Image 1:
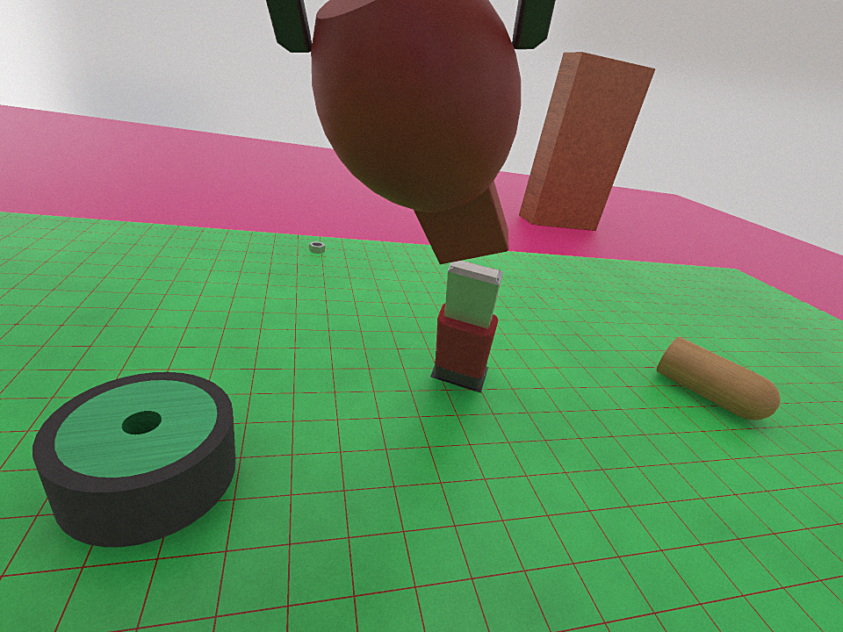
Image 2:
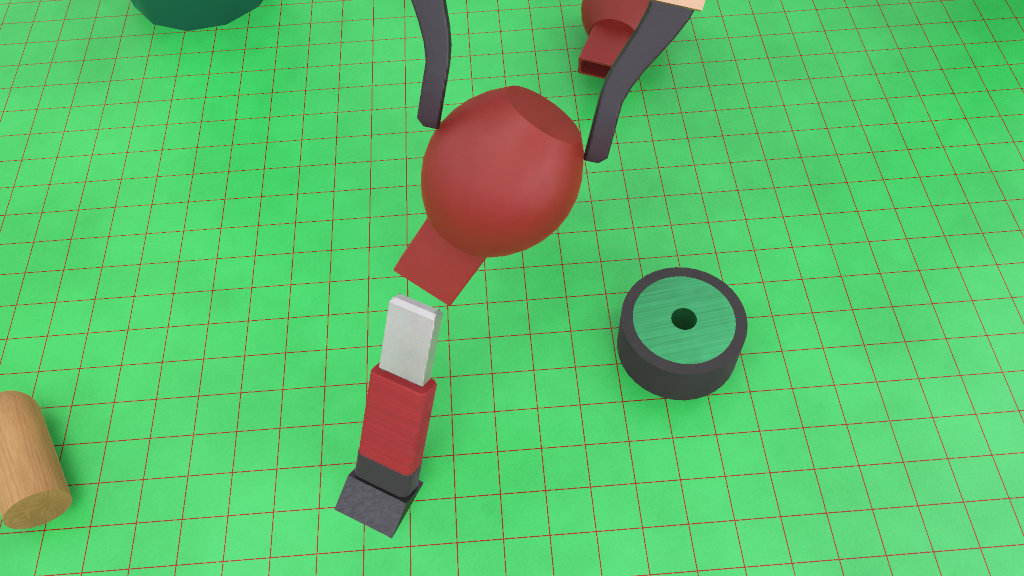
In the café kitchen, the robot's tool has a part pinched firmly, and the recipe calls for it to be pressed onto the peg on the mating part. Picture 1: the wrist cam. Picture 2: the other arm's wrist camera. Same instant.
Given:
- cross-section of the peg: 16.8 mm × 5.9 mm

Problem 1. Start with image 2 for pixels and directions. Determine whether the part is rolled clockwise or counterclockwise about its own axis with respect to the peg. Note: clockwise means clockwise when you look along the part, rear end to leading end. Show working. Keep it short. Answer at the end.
Across its leading end, its midline runs from (397, 262) to (453, 298)
Matched to the peg, that would run from (400, 258) to (450, 302)
So it's rolled about 14° counterclockwise
Answer: Counterclockwise
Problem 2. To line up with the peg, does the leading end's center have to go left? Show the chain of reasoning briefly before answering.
Leading end at (425, 280), peg at (416, 303)
Gap along the axis ≈ 9.2 mm
Pushed straight on, it lands at (421, 305)
Its miss has a component of 4.8 px right
Scale that way ≈ 3.17 px/mm
Offset = 4.8 / 3.17 = 1.5 mm
Answer: Yes
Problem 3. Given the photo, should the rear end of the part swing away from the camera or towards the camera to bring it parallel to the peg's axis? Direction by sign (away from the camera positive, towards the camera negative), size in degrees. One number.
8
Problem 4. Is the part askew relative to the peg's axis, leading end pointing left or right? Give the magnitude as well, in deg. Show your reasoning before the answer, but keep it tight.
Leading end at (425, 280)
50 mm back along its center line: (509, 162)
If it were straight, that would be at (452, 130)
The difference has a component of 61.4 px right
At about 3.53 px/mm, that's 61.4 / 3.53 = 17.4 mm
Its rear end leans asin(17.4 / 50) = 20° that way, so its leading end points left
Answer: Left, 20 degrees
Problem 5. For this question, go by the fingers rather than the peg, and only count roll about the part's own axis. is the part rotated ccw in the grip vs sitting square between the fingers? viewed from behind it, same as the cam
no
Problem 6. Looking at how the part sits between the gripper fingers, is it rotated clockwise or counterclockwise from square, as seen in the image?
Clockwise
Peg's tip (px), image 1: (476, 268)
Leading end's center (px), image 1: (473, 247)
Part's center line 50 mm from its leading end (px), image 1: (410, 81)
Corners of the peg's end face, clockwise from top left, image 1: (454, 256), (502, 269), (498, 280), (450, 267)
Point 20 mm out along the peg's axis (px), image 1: (483, 222)
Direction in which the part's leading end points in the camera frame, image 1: [0.36, 0.59, 0.72]
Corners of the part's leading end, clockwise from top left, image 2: (402, 254), (457, 290), (449, 307), (392, 270)
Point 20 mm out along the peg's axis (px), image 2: (426, 248)
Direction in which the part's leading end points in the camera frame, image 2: [-0.52, 0.66, 0.53]
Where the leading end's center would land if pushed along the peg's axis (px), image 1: (470, 267)
